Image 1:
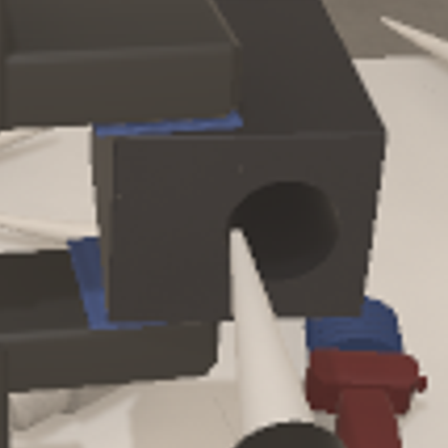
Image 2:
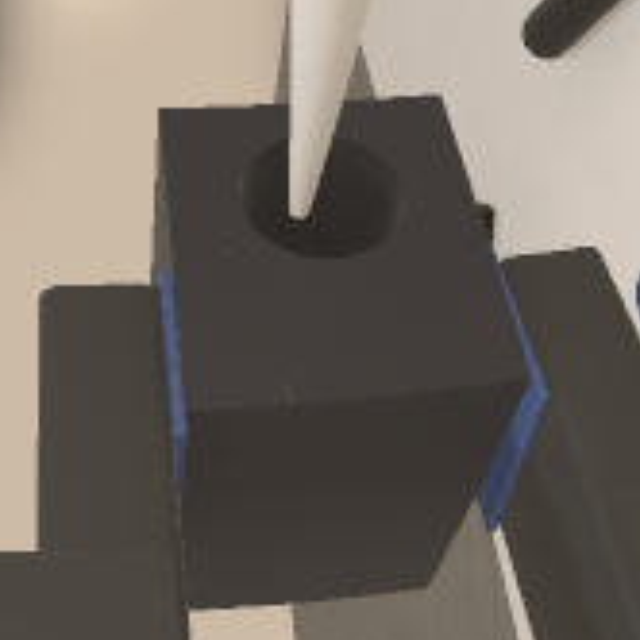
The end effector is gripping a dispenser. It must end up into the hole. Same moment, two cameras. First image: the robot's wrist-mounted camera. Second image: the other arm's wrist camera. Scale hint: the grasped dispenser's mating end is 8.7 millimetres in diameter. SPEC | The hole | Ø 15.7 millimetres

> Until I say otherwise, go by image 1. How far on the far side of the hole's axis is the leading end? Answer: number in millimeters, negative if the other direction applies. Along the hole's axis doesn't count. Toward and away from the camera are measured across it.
-6.2
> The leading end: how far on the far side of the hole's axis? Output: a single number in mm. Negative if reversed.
-6.2
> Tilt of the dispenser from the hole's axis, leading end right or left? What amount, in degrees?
Right, 1.4°
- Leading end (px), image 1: (236, 236)
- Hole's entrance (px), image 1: (282, 232)
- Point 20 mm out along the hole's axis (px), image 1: (311, 322)
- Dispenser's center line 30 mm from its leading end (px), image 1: (268, 387)
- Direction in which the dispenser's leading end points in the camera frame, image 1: [-0.02, -0.35, 0.94]
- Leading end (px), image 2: (299, 210)
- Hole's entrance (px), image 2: (322, 194)
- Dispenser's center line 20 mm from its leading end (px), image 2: (324, 43)
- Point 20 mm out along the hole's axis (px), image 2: (349, 37)
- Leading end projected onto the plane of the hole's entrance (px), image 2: (290, 259)
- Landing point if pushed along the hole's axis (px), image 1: (228, 207)
